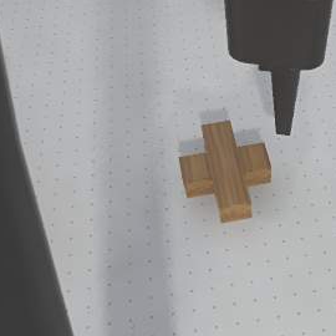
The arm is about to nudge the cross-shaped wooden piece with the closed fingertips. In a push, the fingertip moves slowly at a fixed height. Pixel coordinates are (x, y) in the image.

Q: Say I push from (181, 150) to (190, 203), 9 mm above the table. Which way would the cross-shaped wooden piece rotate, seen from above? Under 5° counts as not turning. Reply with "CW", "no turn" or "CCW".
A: CCW
